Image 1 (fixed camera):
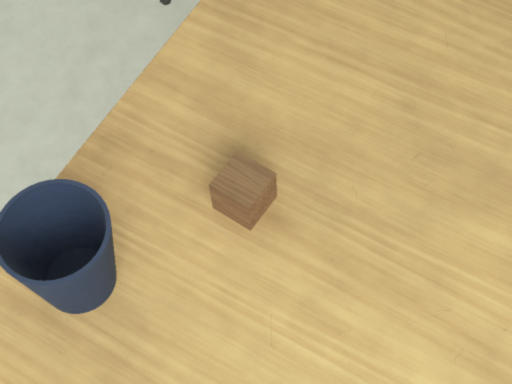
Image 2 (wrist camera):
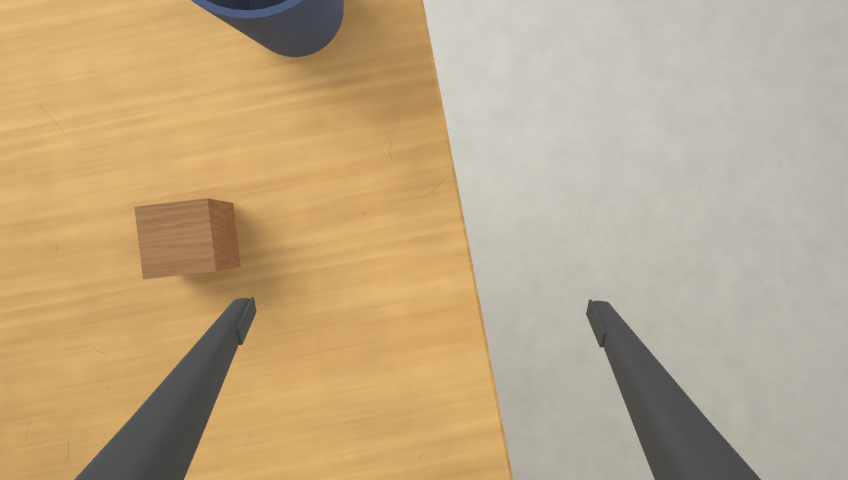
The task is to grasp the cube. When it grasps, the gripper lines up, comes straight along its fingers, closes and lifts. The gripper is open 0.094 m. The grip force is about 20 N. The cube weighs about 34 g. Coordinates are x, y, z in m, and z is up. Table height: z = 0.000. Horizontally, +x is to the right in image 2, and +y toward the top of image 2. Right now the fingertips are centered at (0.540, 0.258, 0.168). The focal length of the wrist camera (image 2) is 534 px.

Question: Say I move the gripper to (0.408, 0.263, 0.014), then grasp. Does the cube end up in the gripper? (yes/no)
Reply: yes

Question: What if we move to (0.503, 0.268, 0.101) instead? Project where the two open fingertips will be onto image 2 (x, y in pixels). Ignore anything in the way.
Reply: (216, 258) and (446, 260)

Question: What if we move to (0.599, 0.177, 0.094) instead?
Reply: (451, 473) and (672, 475)

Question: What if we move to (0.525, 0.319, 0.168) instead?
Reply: (202, 91) and (535, 94)

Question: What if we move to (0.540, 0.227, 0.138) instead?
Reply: (283, 385) and (560, 387)

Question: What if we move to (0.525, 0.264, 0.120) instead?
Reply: (257, 273) and (508, 275)

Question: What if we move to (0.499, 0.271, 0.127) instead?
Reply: (178, 255) and (439, 257)

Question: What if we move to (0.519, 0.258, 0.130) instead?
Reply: (232, 290) and (497, 292)

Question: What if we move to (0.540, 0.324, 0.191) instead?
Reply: (225, 41) and (617, 45)
